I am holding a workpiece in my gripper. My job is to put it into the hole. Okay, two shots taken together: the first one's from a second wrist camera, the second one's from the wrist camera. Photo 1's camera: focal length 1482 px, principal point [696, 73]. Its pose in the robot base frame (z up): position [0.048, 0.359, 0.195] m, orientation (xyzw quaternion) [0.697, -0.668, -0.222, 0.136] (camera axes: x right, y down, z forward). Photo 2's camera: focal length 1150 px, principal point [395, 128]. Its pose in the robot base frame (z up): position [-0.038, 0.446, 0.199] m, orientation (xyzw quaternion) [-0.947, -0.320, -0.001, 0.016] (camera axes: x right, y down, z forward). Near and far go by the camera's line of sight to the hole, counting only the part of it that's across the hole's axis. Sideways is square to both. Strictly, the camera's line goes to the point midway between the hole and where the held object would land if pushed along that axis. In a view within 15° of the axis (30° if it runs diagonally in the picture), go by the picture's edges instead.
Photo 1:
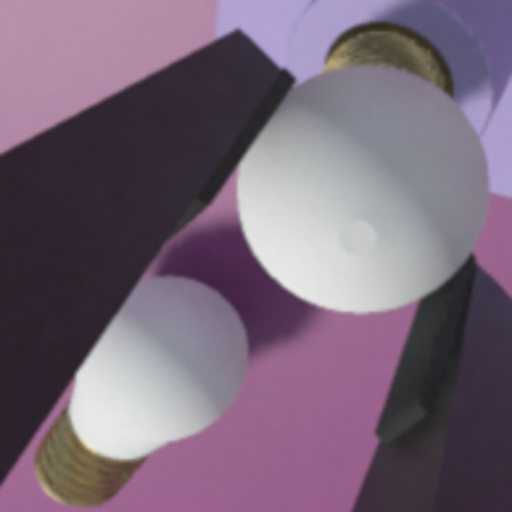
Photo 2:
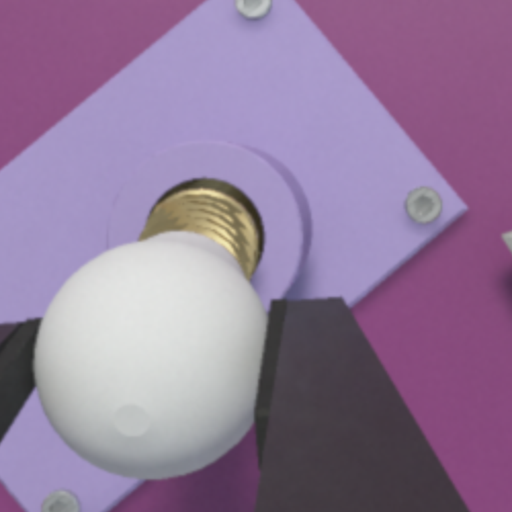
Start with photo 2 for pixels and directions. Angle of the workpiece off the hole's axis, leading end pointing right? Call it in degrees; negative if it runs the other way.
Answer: 0
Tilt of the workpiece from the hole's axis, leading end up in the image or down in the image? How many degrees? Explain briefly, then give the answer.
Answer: Leading end at [202, 239]
30 mm back along its center line: [164, 337]
If it were straight, that would be at [164, 256]
The difference has a component of 82.9 px down in the image
At about 8.32 px/mm, that's 82.9 / 8.32 = 10.0 mm
Its back end leans asin(10.0 / 30) = 19° that way, so its leading end points up in the image
Final answer: 19° up
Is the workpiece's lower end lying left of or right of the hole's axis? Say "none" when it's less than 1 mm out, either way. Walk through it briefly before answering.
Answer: Leading end at [202, 239], hole at [204, 238]
Gap along the axis ≈ 2.7 mm
Pushed straight in, it lands at [205, 238]
Its miss has a component of 1.3 px right
Scale that way ≈ 6.74 px/mm
Offset = 1.3 / 6.74 = 0.2 mm
Final answer: none
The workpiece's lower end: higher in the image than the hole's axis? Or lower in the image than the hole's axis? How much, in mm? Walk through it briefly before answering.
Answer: Leading end at [202, 239], hole at [204, 238]
Gap along the axis ≈ 2.7 mm
Pushed straight in, it lands at [205, 238]
Its miss has a component of 0.3 px down in the image
Scale that way ≈ 6.75 px/mm
Offset = 0.3 / 6.75 = 0.0 mm
Final answer: 0.0 mm
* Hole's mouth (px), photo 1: [389, 80]
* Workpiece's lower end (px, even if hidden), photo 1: [382, 89]
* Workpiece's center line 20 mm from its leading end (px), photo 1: [373, 141]
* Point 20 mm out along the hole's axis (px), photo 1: [339, 159]
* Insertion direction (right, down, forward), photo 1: [0.13, -0.49, 0.86]
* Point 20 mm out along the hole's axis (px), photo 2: [180, 248]
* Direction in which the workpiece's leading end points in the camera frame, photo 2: [0.00, -0.30, 0.95]
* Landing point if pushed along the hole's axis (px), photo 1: [388, 79]
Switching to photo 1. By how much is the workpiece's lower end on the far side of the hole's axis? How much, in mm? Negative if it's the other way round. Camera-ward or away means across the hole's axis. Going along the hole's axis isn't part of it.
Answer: -0.1
